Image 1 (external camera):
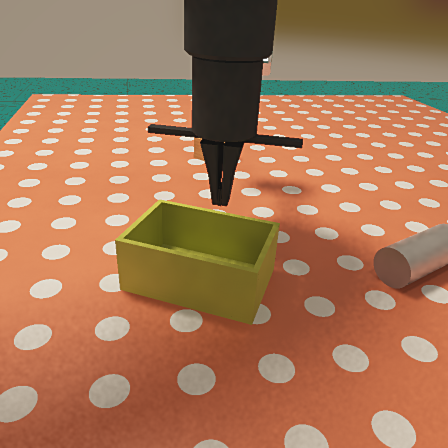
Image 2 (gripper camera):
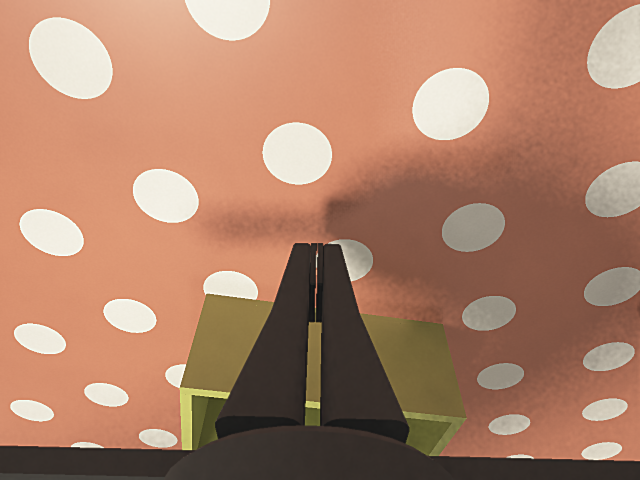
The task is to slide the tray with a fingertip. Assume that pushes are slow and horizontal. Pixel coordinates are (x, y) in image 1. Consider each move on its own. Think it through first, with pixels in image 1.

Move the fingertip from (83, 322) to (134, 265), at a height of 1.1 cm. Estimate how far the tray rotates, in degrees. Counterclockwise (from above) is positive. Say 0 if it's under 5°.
Center of mass: (201, 261)
Looking along the push, its line passes 4.9 cm left of the center of mass.
Pushing on the left turns it clockwise.
Answer: -23

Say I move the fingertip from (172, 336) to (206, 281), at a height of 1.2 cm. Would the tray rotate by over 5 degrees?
Center of mass: (201, 261)
Looking along the push, its line passes 1.0 cm right of the center of mass.
Pushing on the right turns it counterclockwise.
Answer: Yes
